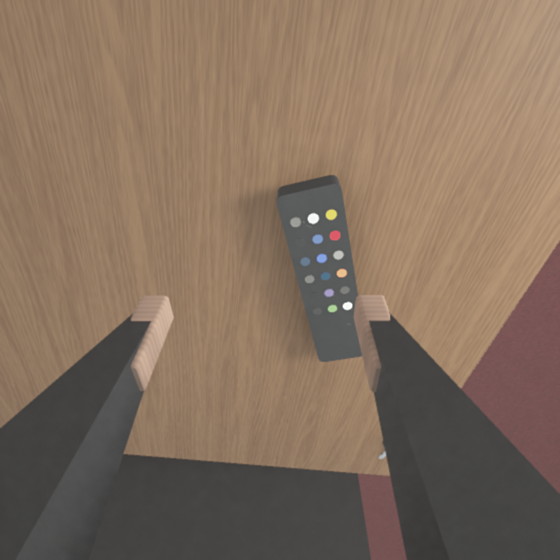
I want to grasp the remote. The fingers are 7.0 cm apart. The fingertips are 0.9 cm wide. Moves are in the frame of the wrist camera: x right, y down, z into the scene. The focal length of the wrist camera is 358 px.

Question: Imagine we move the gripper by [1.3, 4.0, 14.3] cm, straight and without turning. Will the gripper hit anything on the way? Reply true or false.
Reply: false

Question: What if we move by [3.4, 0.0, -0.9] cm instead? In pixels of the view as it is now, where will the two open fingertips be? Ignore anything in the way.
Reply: [258, 309] and [455, 308]

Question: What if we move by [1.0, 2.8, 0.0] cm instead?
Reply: [198, 379] and [381, 380]

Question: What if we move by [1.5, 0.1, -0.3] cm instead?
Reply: [209, 309] and [397, 309]

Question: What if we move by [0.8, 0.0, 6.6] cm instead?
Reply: [221, 298] and [345, 298]
